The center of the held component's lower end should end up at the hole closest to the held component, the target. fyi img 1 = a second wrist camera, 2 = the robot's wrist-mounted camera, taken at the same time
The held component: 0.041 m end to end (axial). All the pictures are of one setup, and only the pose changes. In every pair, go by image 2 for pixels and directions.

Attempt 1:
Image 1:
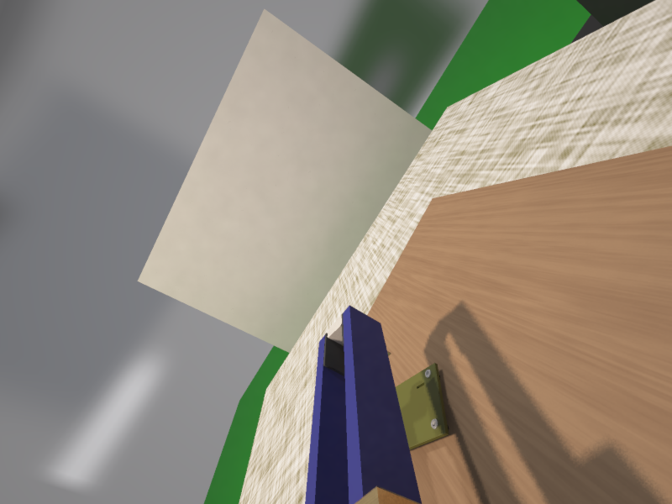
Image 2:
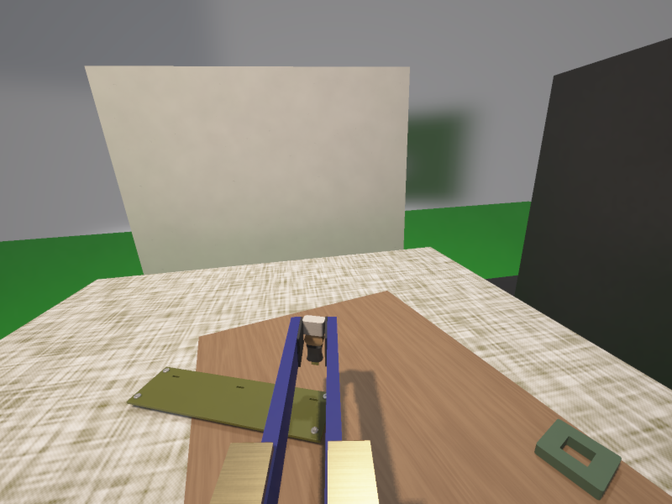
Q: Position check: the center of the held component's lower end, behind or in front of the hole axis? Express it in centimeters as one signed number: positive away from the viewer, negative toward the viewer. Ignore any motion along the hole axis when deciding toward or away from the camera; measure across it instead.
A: 0.90

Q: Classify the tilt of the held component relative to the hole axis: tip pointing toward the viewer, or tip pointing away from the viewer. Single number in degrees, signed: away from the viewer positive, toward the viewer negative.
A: 1
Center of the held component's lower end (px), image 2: (315, 364)
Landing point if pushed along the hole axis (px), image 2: (317, 389)
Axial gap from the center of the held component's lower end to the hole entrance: 2.49 cm

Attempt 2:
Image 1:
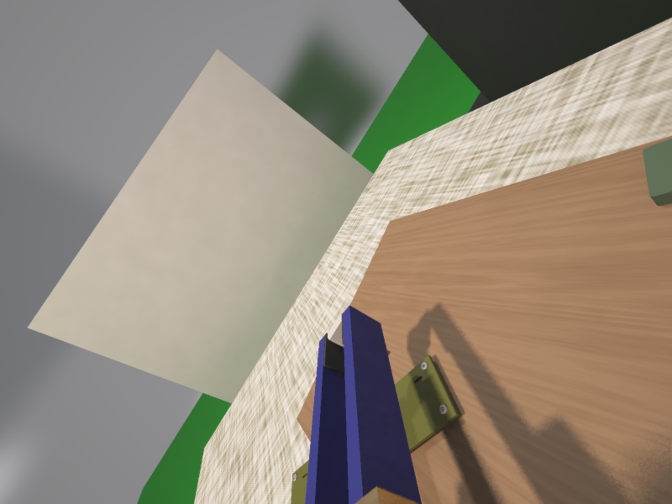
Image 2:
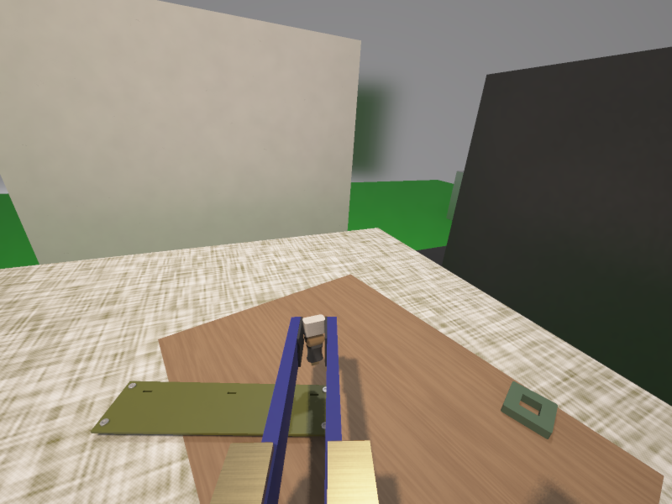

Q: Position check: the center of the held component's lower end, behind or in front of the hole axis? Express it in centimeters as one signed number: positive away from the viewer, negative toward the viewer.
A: 0.80

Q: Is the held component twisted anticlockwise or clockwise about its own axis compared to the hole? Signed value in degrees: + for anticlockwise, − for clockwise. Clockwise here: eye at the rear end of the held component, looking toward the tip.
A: 20

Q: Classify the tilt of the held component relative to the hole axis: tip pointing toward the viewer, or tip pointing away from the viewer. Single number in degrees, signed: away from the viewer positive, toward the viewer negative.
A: -5
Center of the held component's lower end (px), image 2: (315, 364)
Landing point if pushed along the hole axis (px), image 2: (314, 385)
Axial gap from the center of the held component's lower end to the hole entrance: 2.33 cm

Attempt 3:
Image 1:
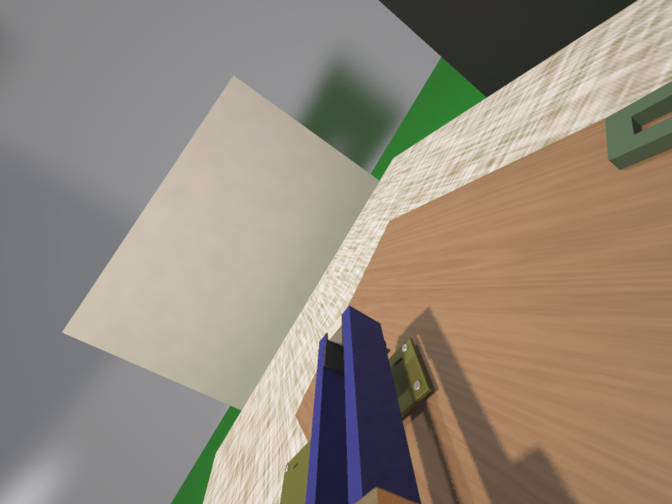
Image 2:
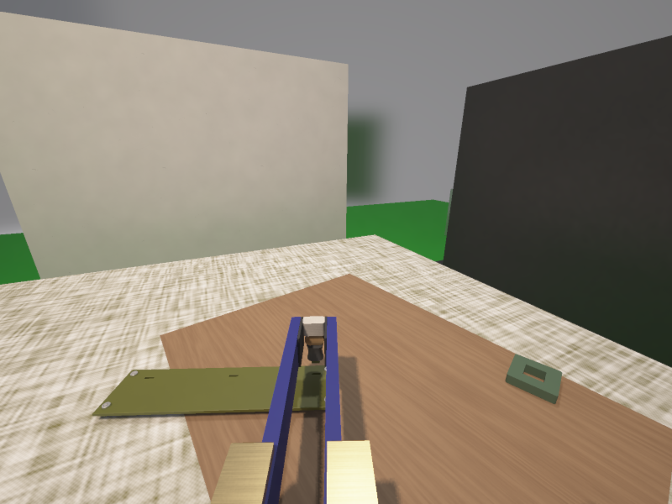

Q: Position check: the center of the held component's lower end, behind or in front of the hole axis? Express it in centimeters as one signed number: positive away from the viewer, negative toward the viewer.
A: 0.32

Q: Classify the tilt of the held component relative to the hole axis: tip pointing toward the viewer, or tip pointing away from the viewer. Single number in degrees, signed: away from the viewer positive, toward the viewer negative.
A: 4
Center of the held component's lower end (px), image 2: (315, 362)
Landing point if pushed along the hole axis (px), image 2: (316, 370)
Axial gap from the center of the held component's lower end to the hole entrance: 0.77 cm

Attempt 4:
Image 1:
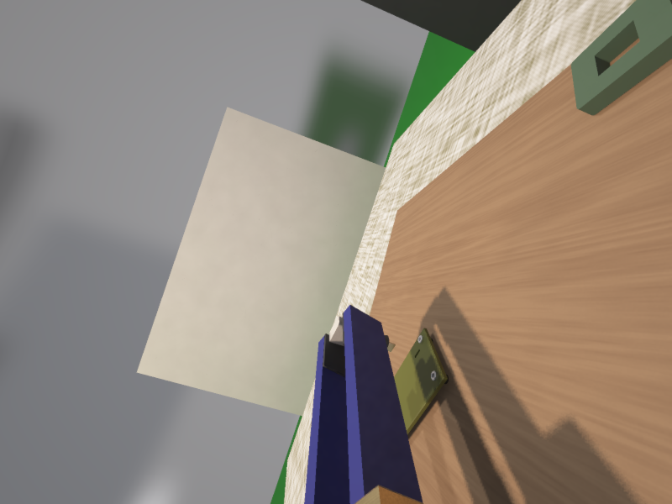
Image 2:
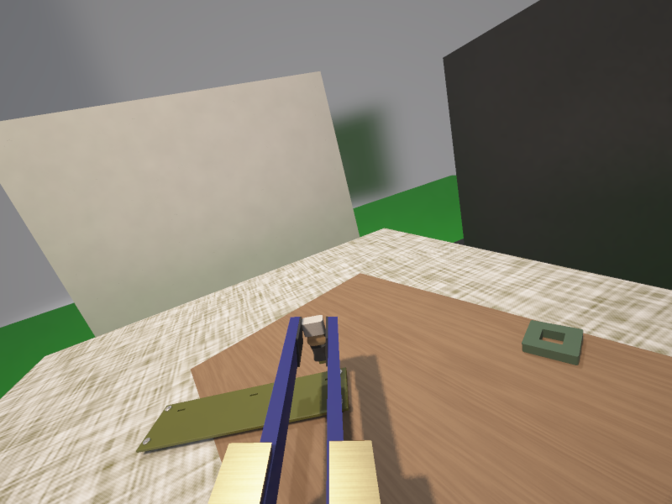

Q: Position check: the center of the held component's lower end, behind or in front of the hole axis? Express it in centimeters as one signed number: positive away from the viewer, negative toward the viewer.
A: -0.13

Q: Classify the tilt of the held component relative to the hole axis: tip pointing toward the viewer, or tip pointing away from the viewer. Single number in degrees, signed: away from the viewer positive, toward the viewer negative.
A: 4
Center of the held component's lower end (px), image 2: (323, 363)
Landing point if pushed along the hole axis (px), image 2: (329, 380)
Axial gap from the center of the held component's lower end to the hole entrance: 1.70 cm

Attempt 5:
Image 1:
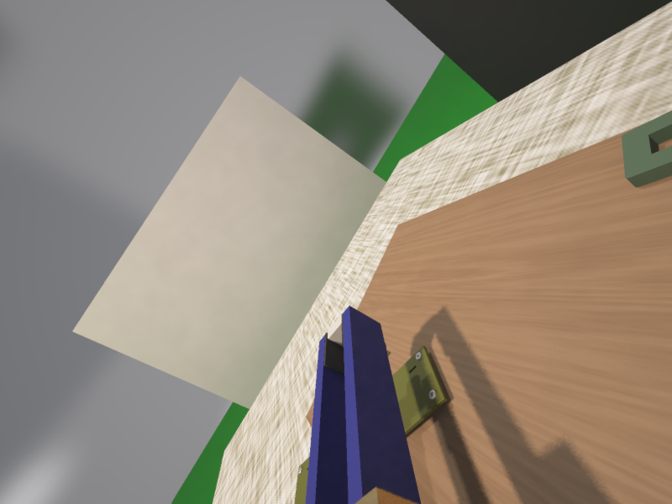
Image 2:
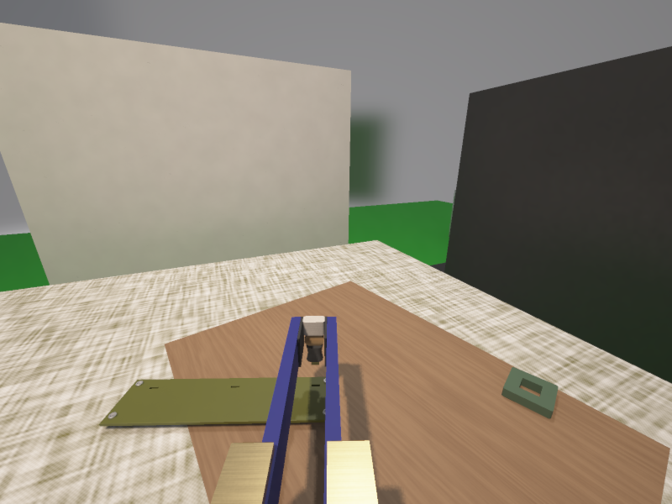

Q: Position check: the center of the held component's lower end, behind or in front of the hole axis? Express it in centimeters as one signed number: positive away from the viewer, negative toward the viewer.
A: 0.00

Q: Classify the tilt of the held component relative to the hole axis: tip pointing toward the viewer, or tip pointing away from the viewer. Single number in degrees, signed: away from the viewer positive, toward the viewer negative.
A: 0
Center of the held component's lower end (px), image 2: (315, 364)
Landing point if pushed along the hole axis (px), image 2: (315, 385)
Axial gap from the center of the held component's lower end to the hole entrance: 2.05 cm
